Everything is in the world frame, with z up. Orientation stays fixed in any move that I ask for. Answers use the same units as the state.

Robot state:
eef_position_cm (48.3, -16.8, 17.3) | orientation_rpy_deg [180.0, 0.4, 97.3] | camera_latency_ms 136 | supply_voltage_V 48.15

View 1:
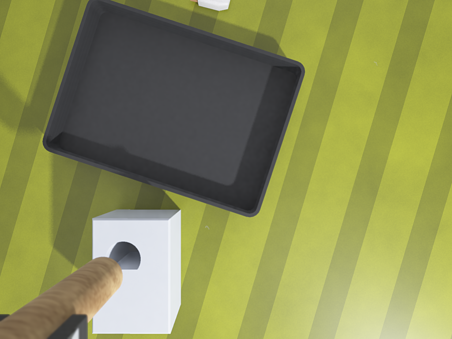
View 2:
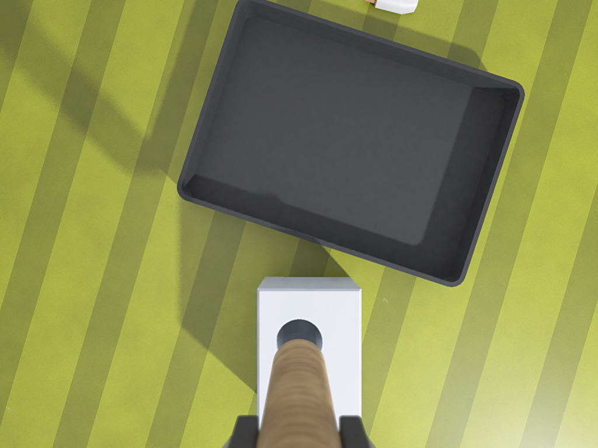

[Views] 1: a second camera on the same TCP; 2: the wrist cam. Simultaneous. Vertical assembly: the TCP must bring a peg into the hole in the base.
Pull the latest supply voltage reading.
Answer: 48.15 V
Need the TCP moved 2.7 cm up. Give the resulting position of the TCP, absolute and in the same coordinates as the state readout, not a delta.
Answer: (48.3, -16.8, 20.0)
